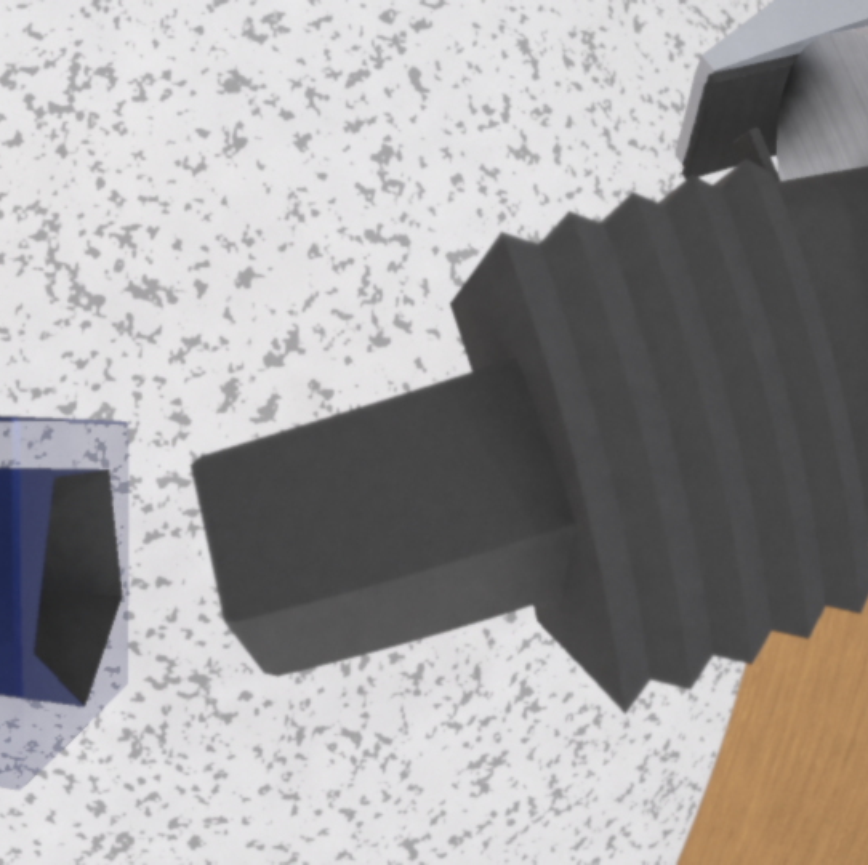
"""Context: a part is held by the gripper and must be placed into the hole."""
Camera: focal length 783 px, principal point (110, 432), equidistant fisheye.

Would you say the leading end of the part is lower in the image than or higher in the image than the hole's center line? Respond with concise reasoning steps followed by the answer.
Tip at (232, 558), hole at (84, 581)
Gap along the axis ≈ 12.2 mm
Pushed straight in, it lands at (83, 551)
Its miss has a component of 29.1 px up in the image
Scale that way ≈ 12.13 px/mm
Offset = 29.1 / 12.13 = 2.4 mm
Answer: Higher
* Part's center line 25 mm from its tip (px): (541, 466)
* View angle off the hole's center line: 70 deg
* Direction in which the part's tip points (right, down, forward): [-0.91, 0.29, 0.28]
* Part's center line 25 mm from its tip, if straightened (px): (552, 562)
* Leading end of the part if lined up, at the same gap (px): (231, 589)
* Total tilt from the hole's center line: 17 deg
